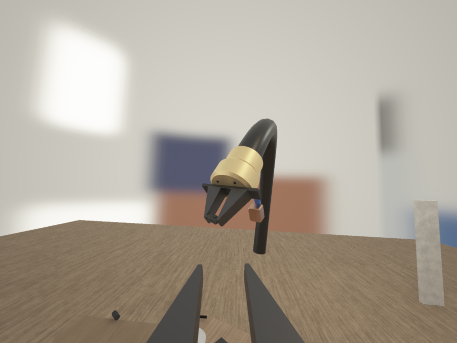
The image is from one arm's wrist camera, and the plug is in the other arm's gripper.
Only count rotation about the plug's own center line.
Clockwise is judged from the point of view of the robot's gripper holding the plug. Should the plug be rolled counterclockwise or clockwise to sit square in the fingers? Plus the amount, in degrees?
Clockwise, 16°
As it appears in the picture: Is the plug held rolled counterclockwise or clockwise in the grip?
Clockwise
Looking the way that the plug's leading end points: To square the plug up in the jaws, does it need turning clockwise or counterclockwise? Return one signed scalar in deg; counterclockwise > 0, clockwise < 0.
-16
